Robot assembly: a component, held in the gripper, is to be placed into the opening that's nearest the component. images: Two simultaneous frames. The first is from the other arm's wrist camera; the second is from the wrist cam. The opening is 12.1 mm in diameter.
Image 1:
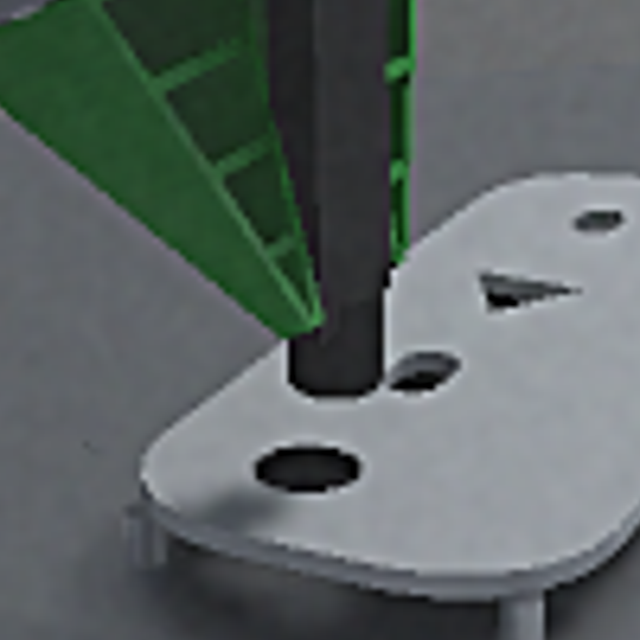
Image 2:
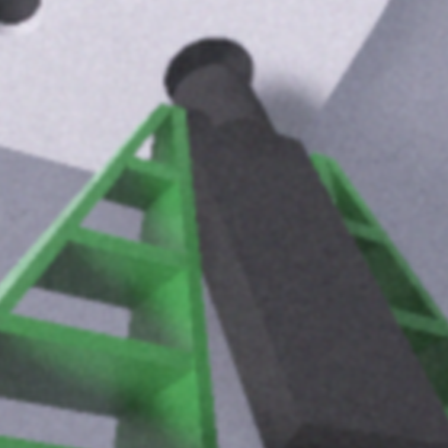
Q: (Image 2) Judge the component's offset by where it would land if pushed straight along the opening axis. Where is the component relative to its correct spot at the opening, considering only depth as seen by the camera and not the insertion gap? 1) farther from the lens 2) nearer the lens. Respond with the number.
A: 2

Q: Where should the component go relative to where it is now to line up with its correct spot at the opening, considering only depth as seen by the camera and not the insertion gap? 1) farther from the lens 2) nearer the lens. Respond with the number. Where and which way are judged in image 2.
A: 1

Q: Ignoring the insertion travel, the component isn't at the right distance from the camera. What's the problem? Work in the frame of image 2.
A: It's too close to the camera.

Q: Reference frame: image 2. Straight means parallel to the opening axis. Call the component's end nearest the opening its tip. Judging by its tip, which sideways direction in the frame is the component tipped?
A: Left

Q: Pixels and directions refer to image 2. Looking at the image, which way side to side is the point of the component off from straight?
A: Left

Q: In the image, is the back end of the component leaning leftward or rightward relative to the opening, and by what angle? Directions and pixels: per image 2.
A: Rightward, 2°

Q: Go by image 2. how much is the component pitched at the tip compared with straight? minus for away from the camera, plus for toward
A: +2°

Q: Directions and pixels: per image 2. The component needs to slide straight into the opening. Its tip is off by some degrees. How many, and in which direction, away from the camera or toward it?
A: 2 degrees, toward the camera.

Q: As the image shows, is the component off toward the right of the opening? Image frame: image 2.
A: No

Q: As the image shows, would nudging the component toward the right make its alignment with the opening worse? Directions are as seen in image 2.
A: No

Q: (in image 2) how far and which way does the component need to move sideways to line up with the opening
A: 0.8 mm right
